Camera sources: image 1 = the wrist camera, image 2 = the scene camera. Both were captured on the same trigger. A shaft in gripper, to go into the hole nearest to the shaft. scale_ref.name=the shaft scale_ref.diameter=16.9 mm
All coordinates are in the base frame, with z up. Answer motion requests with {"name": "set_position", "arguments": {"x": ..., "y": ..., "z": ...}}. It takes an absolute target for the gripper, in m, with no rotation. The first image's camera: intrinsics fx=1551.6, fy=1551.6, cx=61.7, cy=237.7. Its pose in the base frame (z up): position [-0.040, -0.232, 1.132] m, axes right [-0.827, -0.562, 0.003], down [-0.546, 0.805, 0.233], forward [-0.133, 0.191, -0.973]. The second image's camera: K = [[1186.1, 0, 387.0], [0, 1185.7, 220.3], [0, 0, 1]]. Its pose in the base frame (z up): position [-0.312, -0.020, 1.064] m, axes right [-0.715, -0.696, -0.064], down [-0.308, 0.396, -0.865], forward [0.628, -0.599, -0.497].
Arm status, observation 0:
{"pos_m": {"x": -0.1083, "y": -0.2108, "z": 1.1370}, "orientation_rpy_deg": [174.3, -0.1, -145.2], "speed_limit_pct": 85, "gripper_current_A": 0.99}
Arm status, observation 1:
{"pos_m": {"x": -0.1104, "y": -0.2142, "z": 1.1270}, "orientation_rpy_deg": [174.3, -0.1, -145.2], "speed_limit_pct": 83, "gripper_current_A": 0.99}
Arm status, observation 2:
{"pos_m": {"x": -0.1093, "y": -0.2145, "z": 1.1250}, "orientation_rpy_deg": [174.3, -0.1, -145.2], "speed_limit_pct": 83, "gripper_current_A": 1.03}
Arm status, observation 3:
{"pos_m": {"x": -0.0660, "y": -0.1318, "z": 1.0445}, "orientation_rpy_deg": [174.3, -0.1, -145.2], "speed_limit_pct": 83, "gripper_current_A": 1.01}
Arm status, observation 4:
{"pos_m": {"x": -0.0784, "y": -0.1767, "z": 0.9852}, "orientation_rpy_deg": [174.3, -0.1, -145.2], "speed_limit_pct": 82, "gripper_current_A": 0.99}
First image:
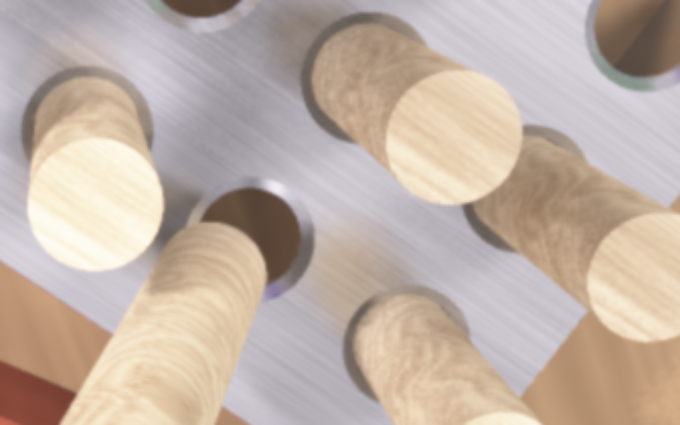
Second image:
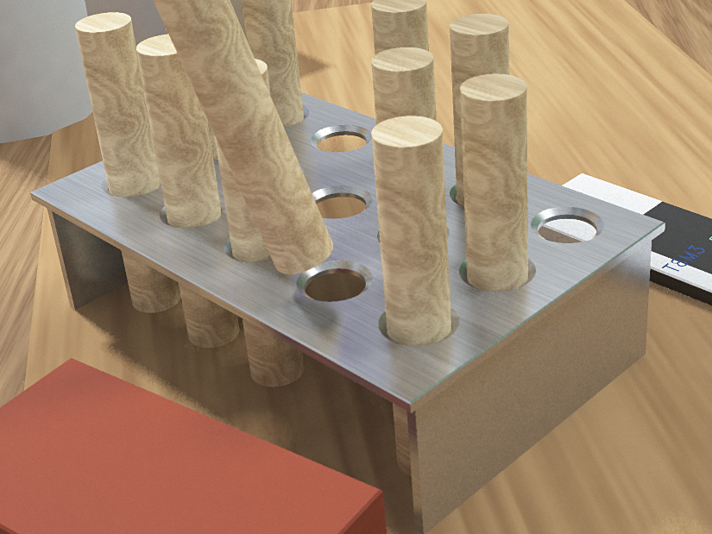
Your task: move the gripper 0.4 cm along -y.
{"name": "set_position", "arguments": {"x": -0.0784, "y": -0.1807, "z": 0.9852}}
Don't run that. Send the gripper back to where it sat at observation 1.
{"name": "set_position", "arguments": {"x": -0.1104, "y": -0.2142, "z": 1.1270}}
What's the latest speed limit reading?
82%
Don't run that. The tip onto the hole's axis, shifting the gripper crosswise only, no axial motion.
{"name": "set_position", "arguments": {"x": -0.0826, "y": -0.1830, "z": 0.9852}}
